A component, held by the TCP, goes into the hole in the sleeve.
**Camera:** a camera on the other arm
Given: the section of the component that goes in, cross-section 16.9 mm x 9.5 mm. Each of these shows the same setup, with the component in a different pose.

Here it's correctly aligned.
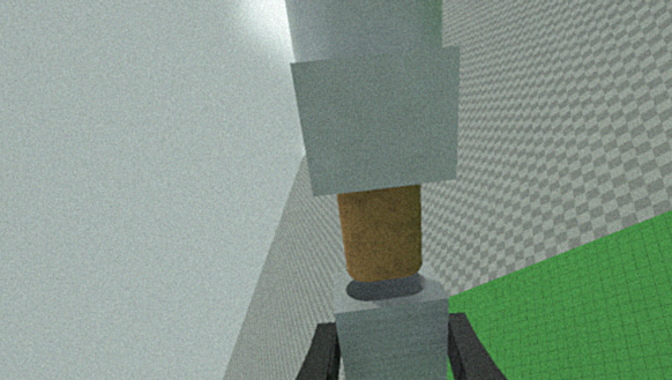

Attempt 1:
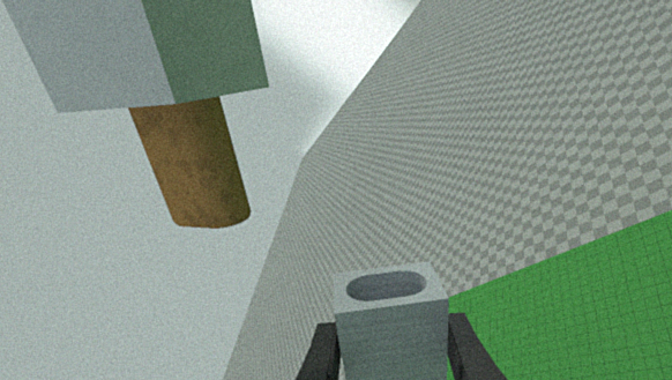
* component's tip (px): (213,218)
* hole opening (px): (386,285)

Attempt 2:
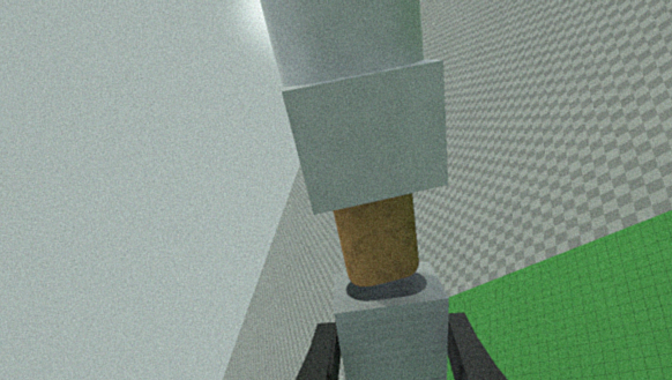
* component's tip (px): (383,271)
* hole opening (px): (386,285)

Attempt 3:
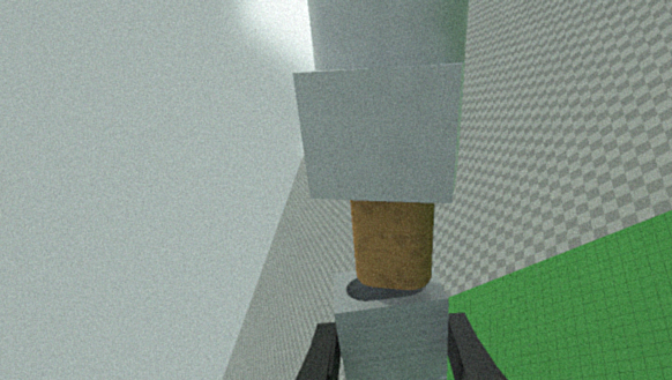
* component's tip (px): (393,277)
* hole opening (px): (386,285)

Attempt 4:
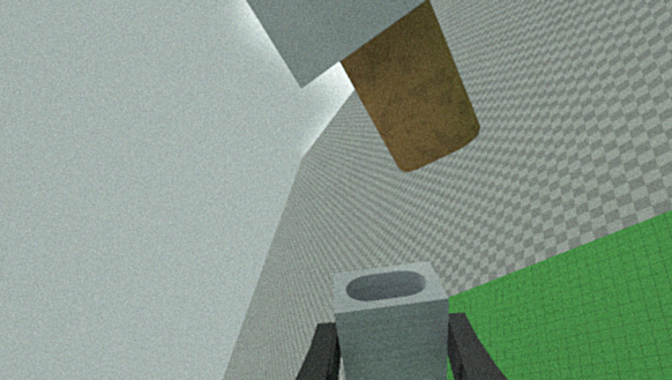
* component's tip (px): (438,150)
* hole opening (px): (386,285)

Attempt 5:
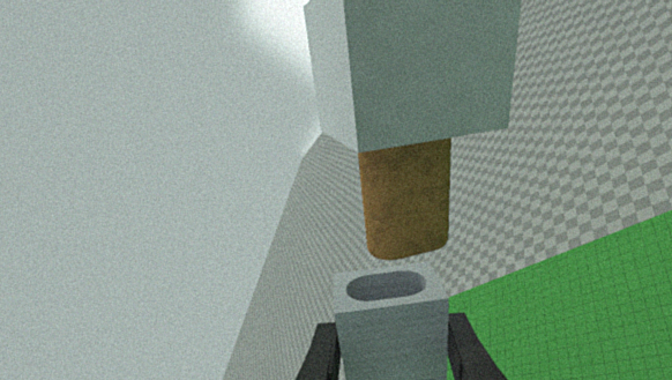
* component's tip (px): (408,245)
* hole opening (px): (386,285)

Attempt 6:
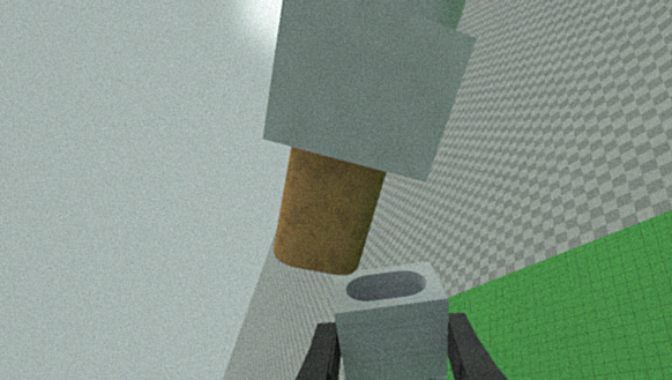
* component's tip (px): (316,260)
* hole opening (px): (386,285)
